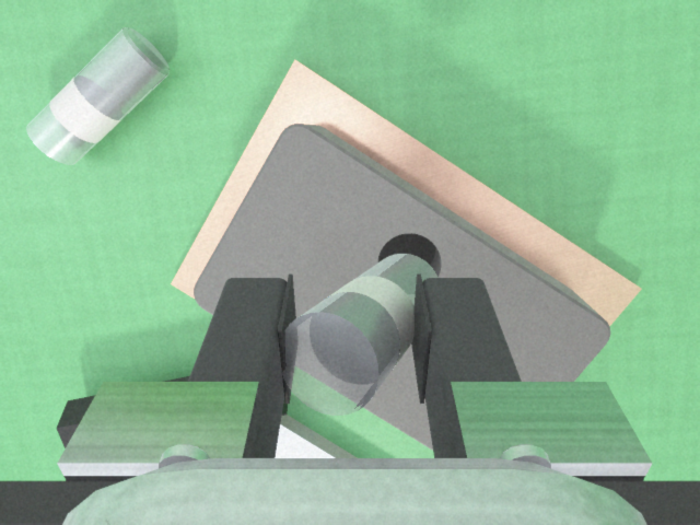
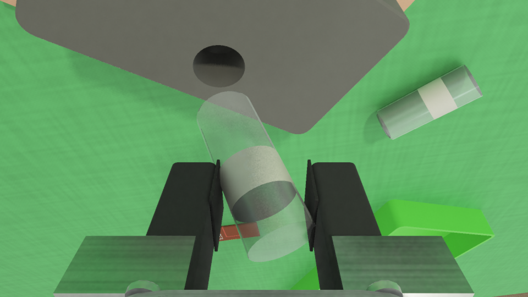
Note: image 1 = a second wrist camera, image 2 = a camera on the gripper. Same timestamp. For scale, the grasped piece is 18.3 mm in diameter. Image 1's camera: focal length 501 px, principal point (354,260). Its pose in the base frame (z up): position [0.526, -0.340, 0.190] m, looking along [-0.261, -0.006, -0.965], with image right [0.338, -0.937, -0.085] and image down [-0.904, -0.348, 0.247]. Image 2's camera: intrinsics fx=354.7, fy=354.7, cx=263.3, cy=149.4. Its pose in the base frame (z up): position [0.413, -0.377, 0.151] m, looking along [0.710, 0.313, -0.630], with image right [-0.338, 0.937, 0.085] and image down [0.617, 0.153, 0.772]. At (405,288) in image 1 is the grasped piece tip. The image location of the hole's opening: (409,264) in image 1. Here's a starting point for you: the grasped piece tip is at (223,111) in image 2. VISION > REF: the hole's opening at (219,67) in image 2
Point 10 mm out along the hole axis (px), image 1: (410,273)
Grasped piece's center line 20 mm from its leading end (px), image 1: (380,312)
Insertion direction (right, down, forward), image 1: [0.08, -0.25, 0.97]
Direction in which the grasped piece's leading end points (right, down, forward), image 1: [0.37, -0.22, 0.91]
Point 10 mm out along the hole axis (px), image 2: (219,85)
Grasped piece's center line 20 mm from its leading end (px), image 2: (244,157)
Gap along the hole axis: 23.1 mm
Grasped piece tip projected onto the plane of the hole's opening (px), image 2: (222,66)
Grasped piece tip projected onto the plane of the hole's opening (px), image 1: (404,264)
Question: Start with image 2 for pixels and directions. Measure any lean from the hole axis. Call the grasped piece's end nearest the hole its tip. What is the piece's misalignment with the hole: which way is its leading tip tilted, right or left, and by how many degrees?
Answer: Left, 17 degrees
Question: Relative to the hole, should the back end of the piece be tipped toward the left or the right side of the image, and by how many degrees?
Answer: Toward the left side, 17 degrees
